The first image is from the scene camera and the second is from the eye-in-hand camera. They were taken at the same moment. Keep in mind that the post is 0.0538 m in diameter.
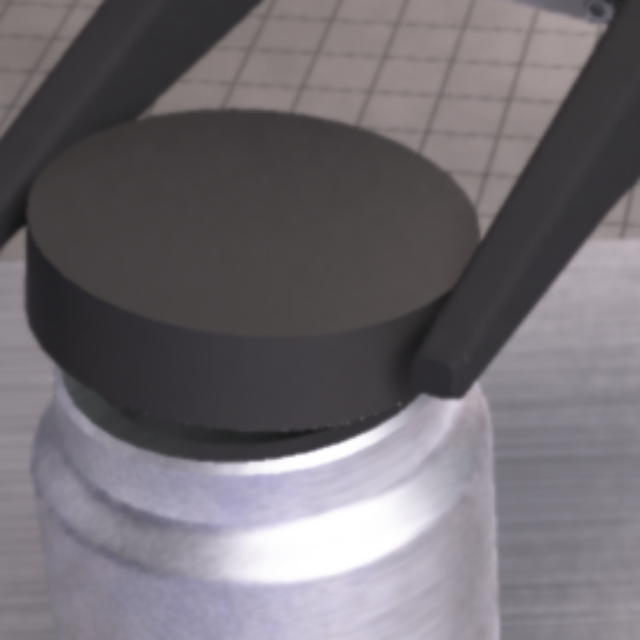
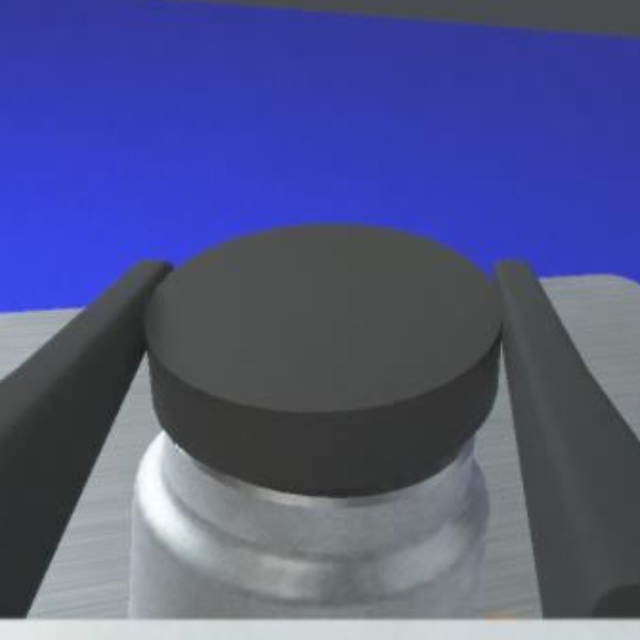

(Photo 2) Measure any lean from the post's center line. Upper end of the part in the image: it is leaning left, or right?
left

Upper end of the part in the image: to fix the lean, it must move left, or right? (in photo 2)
right

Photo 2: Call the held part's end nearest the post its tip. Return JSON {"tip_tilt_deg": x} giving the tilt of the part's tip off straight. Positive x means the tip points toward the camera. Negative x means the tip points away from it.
{"tip_tilt_deg": -5.5}
